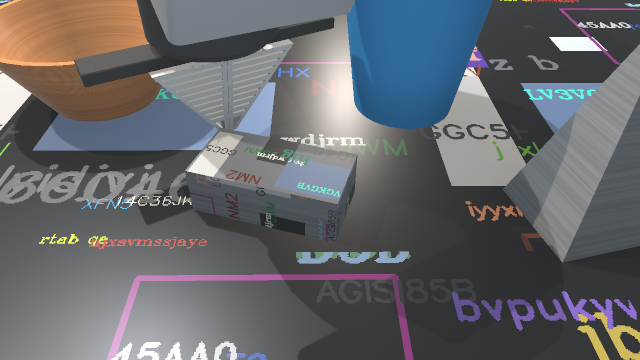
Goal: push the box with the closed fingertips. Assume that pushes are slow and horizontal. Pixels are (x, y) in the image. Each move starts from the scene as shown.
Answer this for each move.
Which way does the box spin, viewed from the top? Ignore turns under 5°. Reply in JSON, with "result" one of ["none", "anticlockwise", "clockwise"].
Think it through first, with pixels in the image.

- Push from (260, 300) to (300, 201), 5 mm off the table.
Center of mass: (274, 182)
Looking along the push, its line passes 14 mm right of the center of mass.
Pushing on the right turns it counterclockwise.
Answer: {"result": "anticlockwise"}

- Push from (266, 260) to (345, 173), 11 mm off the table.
Center of mass: (274, 182)
Looking along the push, its line passes 24 mm right of the center of mass.
Pushing on the right turns it counterclockwise.
Answer: {"result": "anticlockwise"}

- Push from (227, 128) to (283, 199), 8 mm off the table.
Center of mass: (274, 182)
The line of the push goes through the center of mass.
The fingertip meets that side 48° from head-on, so it slides along it, and the force ends up right of the center of mass.
That turns it counterclockwise.
Answer: {"result": "anticlockwise"}

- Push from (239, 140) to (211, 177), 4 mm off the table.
Center of mass: (274, 182)
Looking along the push, its line passes 35 mm right of the center of mass.
Pushing on the right turns it counterclockwise.
Answer: {"result": "anticlockwise"}

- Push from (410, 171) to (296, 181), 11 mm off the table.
Center of mass: (274, 182)
The line of the push goes through the center of mass.
That leaves almost no lever to turn it.
Answer: {"result": "none"}
